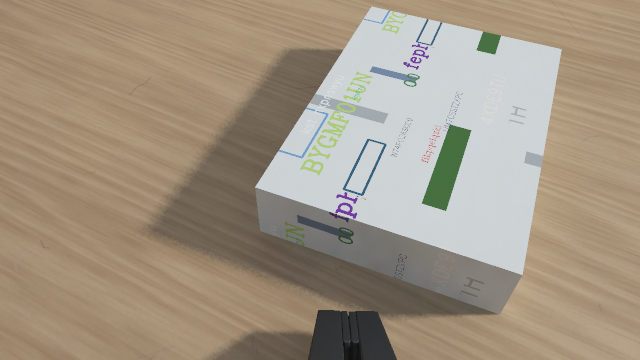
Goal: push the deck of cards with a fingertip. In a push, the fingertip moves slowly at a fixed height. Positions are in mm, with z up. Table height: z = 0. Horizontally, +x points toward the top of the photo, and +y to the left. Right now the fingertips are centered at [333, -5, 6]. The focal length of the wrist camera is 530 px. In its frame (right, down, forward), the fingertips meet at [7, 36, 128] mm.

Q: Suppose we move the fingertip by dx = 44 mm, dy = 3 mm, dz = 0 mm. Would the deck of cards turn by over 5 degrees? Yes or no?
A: Yes
